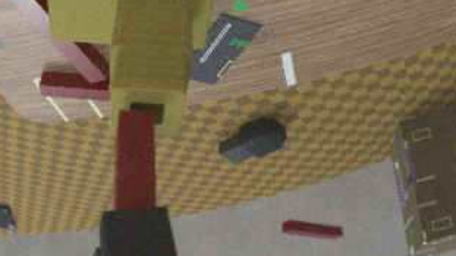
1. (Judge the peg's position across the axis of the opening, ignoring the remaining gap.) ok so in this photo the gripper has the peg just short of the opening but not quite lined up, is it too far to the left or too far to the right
too far to the left
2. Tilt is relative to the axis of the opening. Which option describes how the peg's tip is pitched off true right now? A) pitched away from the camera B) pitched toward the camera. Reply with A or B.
A
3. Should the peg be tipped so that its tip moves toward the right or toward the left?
Its tip should move toward the right.
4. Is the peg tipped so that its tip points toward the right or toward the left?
Its tip points toward the left.
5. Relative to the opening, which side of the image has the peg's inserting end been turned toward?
Left
